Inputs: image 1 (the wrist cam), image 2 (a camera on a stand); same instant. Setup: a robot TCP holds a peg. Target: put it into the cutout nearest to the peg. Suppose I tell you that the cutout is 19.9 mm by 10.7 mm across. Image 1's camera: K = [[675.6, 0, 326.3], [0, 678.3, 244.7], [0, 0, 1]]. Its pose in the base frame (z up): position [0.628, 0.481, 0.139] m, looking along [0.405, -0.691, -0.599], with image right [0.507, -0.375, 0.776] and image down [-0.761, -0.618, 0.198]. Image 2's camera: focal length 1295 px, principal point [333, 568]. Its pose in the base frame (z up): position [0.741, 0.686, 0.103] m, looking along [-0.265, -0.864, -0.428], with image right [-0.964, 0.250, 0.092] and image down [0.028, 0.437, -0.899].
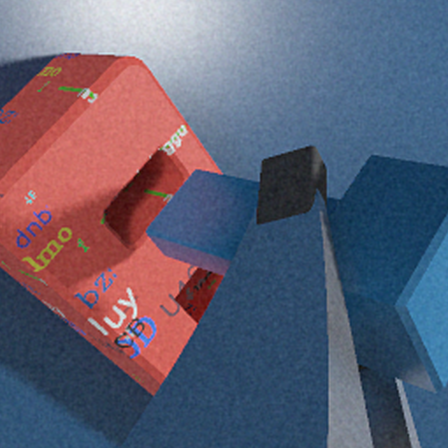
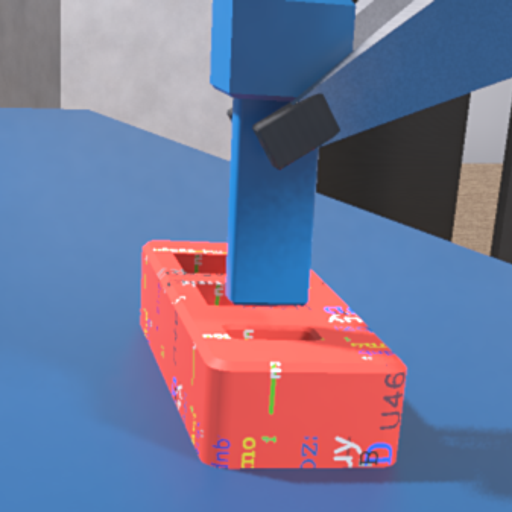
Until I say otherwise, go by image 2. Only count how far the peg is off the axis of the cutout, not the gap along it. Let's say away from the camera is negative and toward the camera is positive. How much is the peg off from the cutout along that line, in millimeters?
-4 mm
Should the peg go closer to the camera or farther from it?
Closer
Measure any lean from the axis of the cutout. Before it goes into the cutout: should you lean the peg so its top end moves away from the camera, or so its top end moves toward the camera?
toward
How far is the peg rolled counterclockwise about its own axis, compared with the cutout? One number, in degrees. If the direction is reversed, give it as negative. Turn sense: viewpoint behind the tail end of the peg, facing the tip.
-1
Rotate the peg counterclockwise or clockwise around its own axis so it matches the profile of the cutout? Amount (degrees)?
counterclockwise, 1°
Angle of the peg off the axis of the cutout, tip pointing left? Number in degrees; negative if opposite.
-1
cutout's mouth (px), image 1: [149, 197]
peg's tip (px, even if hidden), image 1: [179, 211]
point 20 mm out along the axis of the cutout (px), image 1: [213, 213]
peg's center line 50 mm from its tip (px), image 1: [379, 266]
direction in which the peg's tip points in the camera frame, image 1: [-0.79, -0.21, 0.57]
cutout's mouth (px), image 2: [271, 332]
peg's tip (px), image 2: [266, 302]
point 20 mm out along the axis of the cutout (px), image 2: [278, 244]
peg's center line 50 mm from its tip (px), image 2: [278, 70]
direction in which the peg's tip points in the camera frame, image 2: [-0.07, 0.91, 0.40]
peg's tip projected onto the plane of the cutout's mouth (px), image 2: [264, 327]
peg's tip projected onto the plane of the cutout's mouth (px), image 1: [161, 206]
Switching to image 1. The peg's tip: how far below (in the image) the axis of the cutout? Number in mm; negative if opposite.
1
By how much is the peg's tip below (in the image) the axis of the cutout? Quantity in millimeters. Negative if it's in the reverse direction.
1
